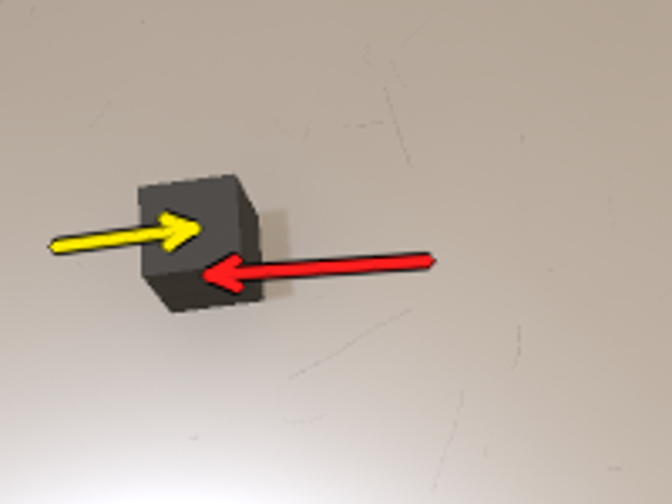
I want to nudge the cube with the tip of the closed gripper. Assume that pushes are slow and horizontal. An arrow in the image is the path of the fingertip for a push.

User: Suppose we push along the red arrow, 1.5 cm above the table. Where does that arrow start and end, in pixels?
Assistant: From [427, 261] to [210, 275]

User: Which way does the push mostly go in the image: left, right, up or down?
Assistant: left

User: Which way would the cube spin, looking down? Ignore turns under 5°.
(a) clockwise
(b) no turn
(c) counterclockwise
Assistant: a
